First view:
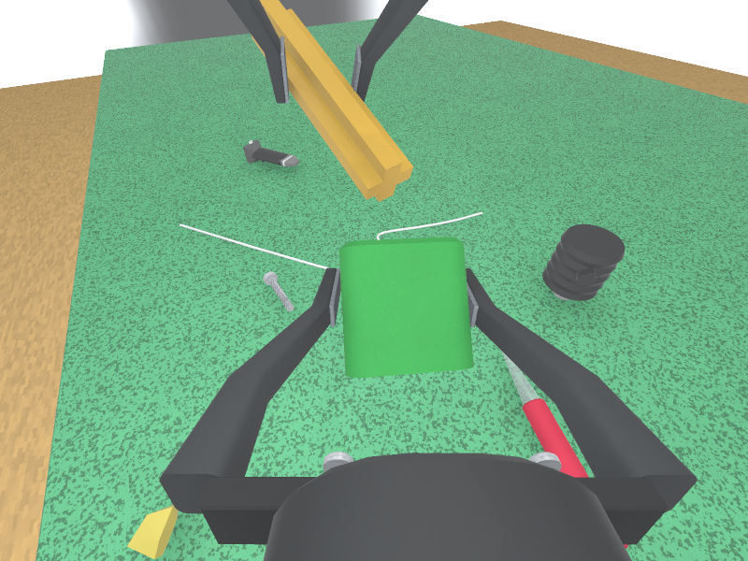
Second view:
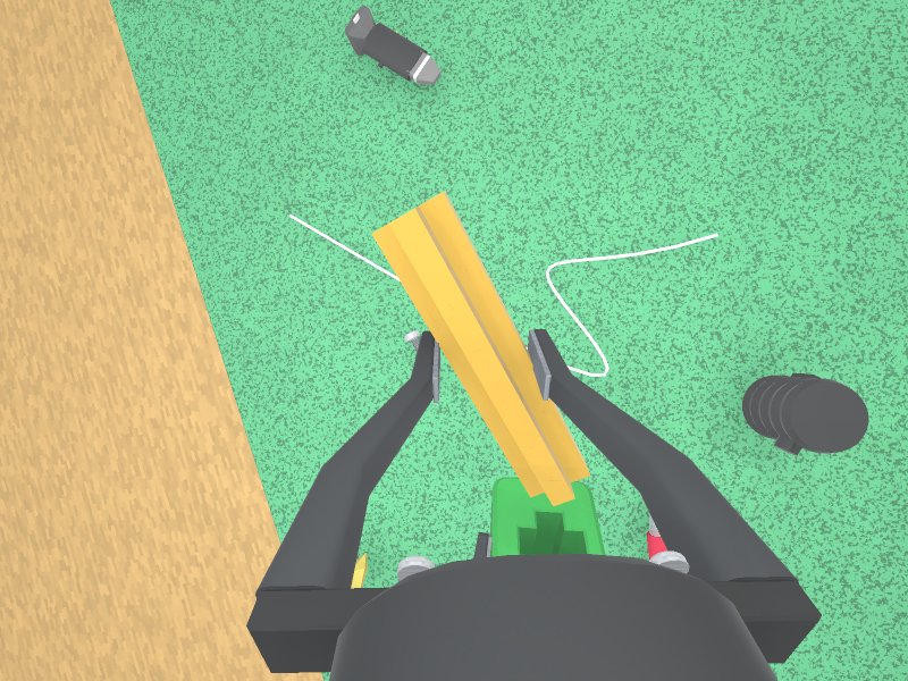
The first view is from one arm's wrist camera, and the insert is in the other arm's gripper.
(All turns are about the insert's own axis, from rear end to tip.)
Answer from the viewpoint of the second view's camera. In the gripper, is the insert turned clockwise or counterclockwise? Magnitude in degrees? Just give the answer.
Clockwise, 3.9°
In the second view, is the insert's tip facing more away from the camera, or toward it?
Away
